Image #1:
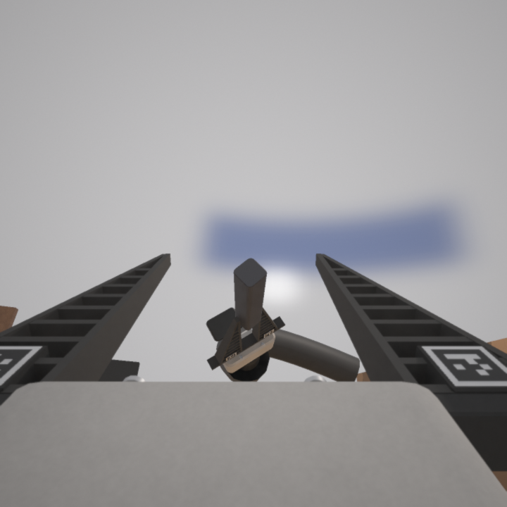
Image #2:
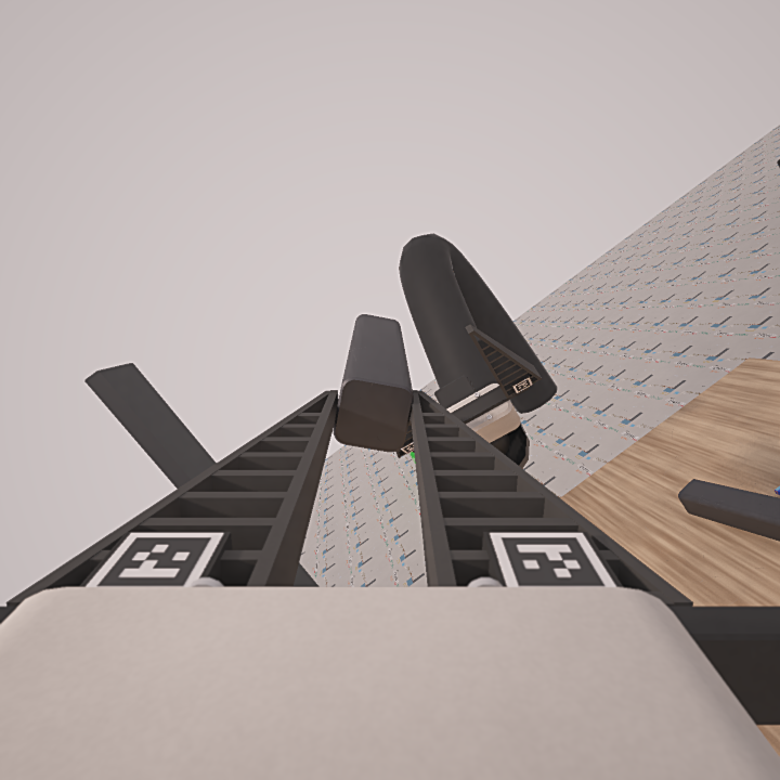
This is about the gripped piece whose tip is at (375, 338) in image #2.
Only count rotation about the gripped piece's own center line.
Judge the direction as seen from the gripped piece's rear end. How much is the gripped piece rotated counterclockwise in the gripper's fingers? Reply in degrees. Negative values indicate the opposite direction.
-11

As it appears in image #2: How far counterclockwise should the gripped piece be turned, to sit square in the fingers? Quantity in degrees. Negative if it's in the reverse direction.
11
